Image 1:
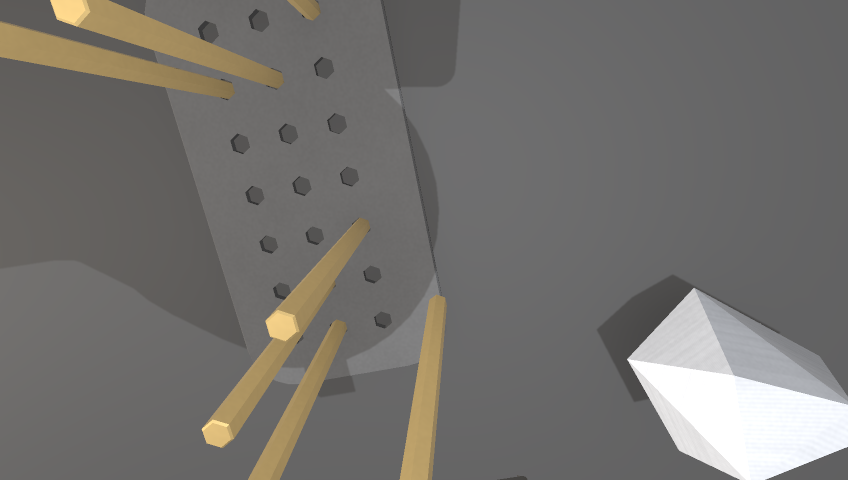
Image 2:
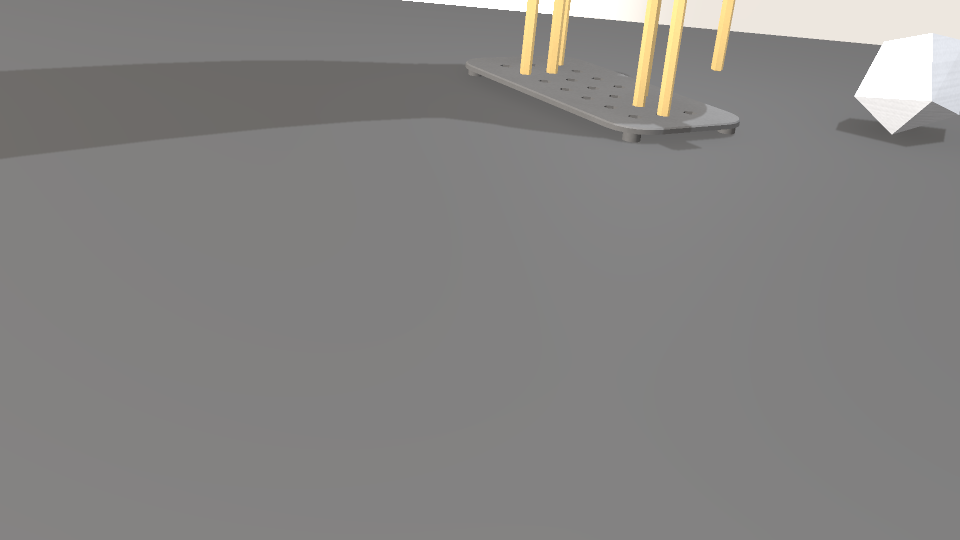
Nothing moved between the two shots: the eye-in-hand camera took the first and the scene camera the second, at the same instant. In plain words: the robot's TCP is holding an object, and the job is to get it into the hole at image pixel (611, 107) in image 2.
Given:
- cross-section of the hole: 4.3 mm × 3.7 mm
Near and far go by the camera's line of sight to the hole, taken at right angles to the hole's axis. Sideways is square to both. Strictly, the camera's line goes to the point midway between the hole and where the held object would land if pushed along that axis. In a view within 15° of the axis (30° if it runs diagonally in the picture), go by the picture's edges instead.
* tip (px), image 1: (438,302)
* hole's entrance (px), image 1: (282,291)
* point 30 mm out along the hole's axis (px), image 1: (218,356)
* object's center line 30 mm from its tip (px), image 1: (424,410)
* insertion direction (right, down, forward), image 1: [0.02, -0.23, 0.97]
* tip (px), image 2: (716,69)
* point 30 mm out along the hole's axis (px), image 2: (625,1)
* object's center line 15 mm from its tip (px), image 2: (725,20)
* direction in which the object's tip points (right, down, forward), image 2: [-0.07, 0.86, 0.50]
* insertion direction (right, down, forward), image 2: [-0.09, 0.93, 0.37]
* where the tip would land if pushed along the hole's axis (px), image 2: (710,105)
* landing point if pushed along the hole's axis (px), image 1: (437,284)
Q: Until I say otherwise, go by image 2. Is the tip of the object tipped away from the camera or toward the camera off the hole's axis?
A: away
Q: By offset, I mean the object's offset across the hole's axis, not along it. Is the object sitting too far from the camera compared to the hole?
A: Yes
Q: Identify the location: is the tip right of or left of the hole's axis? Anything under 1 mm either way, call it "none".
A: right
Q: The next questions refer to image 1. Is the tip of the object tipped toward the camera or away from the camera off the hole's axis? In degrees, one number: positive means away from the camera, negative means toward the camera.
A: -8
